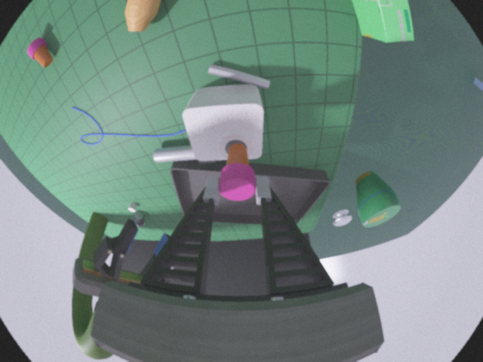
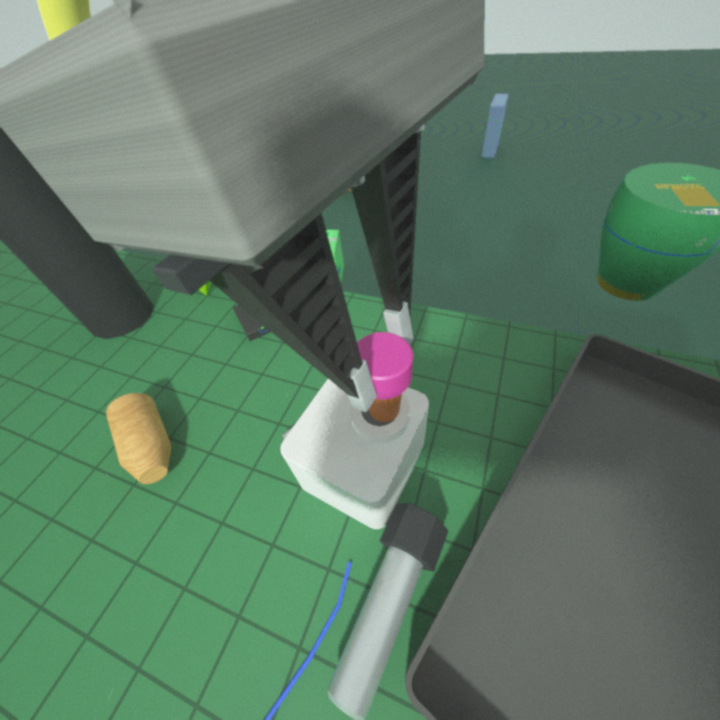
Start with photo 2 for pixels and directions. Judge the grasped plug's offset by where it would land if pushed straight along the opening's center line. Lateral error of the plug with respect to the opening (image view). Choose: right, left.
Right
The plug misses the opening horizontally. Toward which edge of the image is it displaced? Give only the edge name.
right
